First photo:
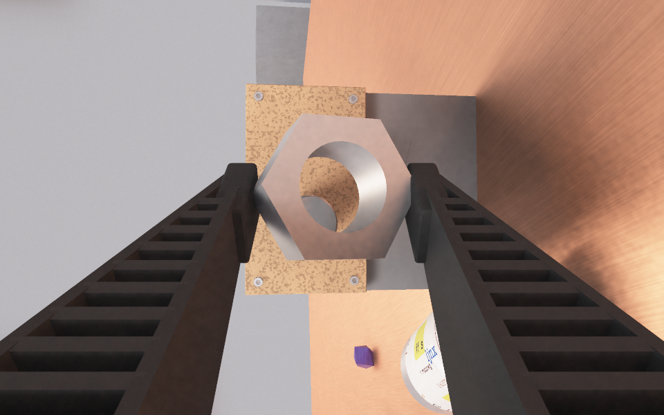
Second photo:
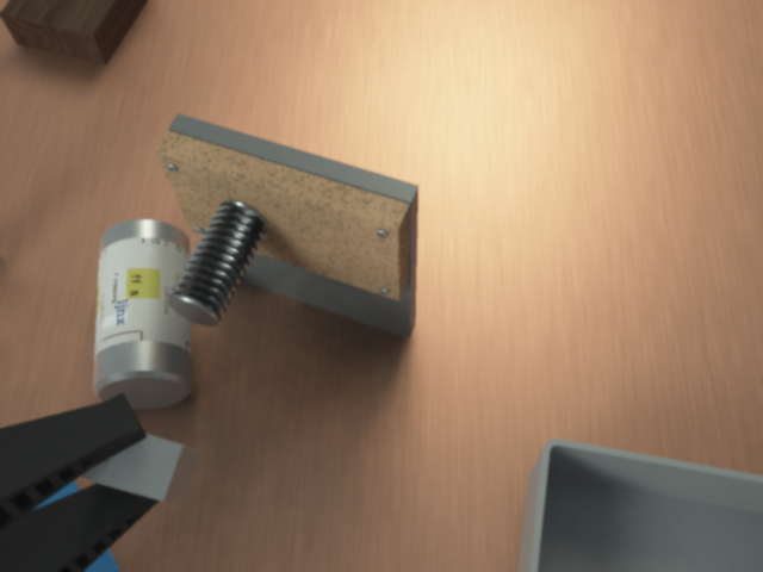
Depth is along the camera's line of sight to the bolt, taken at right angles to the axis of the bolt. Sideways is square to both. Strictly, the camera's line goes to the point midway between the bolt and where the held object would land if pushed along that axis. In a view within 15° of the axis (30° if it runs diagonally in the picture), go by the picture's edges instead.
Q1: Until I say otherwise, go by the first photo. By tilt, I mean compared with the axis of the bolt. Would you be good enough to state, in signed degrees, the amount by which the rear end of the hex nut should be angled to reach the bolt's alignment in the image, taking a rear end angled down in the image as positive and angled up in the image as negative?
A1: +4°

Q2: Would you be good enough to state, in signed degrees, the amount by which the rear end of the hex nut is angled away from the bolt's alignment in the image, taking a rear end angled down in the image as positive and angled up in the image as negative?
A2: -4°

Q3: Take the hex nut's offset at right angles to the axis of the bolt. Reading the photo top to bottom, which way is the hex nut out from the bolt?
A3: Toward the top

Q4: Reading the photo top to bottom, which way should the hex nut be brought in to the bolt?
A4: Toward the bottom

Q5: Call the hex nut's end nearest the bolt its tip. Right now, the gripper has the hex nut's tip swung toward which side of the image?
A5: Left
